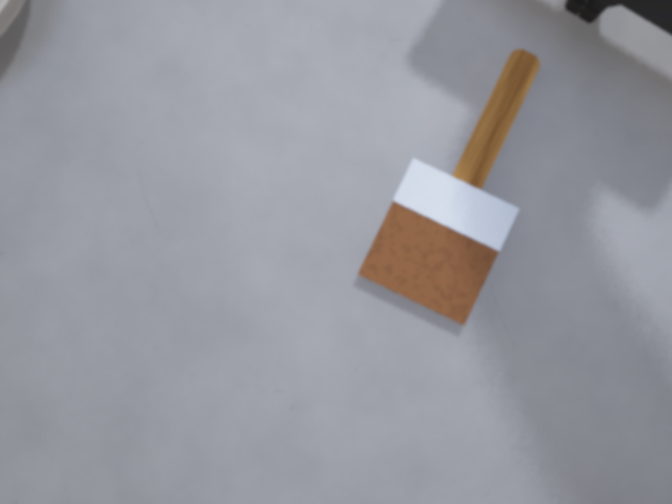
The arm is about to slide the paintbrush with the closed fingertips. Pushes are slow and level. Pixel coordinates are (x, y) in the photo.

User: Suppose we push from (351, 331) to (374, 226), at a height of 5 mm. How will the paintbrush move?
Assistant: It slides, and turns clockwise by about 20° (seen from above).
